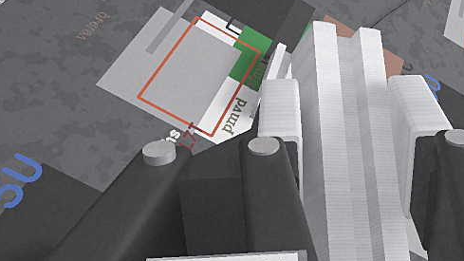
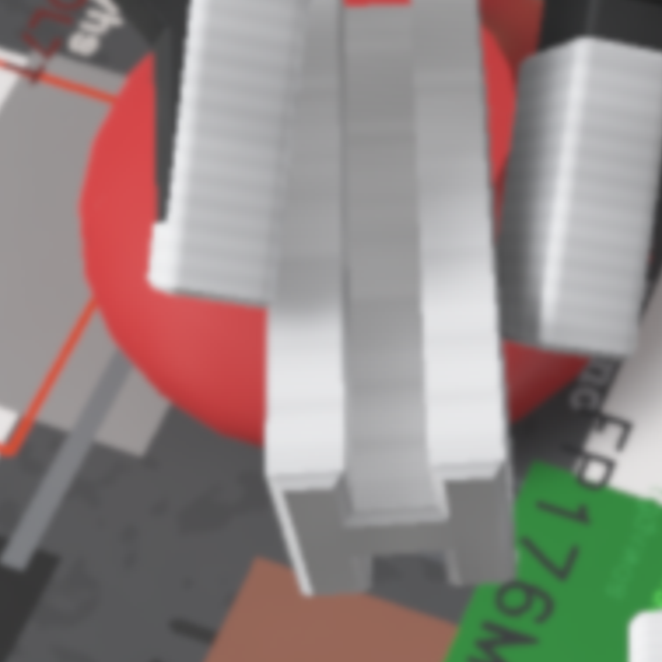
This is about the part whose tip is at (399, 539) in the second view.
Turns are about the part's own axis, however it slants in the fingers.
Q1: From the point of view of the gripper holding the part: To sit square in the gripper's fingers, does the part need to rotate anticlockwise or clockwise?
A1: Anticlockwise
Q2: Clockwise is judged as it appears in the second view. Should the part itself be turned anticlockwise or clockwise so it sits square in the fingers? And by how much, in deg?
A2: Clockwise, 18.0 degrees
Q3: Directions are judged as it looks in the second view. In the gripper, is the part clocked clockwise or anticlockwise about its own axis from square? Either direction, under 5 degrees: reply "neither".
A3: Anticlockwise
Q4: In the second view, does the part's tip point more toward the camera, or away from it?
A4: Toward
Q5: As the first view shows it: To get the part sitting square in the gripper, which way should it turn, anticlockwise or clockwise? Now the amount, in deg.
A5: Anticlockwise, 18.0 degrees
